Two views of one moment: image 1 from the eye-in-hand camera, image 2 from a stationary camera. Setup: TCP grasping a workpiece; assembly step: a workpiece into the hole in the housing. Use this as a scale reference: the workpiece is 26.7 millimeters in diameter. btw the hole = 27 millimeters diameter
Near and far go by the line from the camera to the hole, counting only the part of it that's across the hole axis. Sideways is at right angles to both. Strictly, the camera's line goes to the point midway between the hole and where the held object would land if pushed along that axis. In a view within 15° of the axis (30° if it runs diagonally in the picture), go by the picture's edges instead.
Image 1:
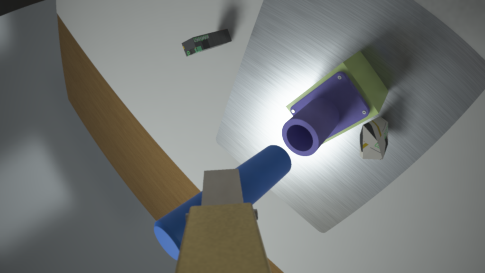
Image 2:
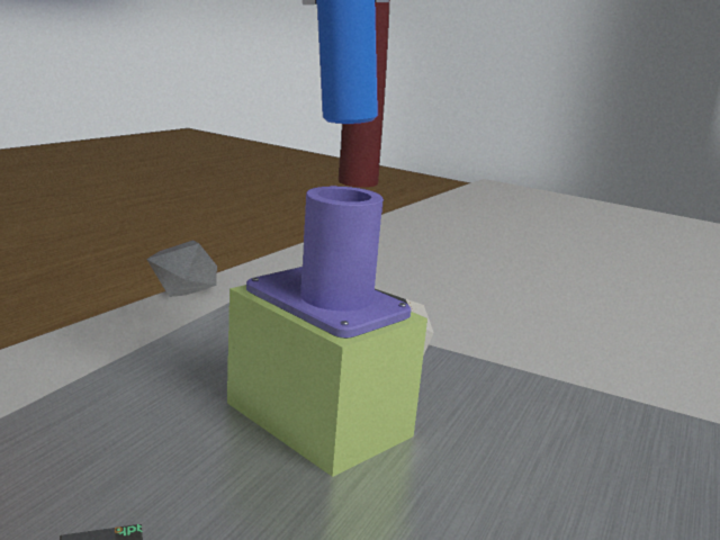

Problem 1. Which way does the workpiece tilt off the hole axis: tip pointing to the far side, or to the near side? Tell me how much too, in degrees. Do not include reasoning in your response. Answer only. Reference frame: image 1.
far side, 5°

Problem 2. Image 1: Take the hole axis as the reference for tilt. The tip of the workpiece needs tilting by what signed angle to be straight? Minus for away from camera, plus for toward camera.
+5°

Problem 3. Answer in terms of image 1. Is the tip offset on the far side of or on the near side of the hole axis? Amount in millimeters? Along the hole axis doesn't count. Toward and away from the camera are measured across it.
0 mm

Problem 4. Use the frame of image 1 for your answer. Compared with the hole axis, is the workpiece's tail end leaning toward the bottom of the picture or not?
no
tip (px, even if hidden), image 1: [278, 159]
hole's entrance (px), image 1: [299, 138]
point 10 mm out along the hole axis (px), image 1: [294, 143]
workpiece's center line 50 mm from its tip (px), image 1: [238, 190]
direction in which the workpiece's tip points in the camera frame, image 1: [0.62, -0.37, 0.70]
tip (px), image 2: [350, 120]
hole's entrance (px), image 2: [344, 195]
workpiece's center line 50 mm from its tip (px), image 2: [346, 10]
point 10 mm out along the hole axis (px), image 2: [346, 175]
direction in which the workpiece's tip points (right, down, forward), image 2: [0.03, 0.94, 0.33]
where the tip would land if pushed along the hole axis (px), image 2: [344, 195]
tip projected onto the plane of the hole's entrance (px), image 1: [299, 138]
